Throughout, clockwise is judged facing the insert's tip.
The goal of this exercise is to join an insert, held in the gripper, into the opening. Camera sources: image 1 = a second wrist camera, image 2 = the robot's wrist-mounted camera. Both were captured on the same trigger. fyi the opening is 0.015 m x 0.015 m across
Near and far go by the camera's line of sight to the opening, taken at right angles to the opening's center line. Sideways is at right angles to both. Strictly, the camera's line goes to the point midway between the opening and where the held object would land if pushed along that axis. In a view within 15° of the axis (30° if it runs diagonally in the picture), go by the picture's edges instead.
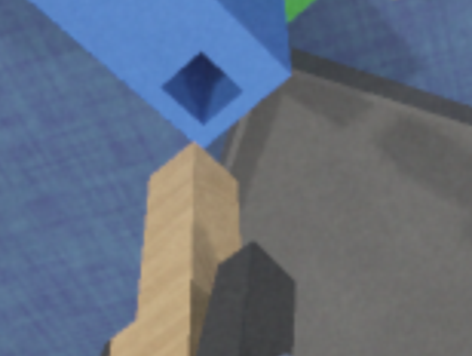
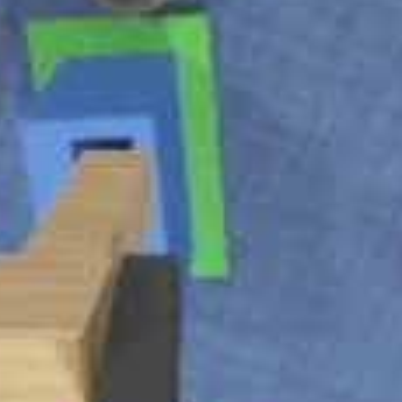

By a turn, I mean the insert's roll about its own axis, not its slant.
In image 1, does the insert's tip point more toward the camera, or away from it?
Away
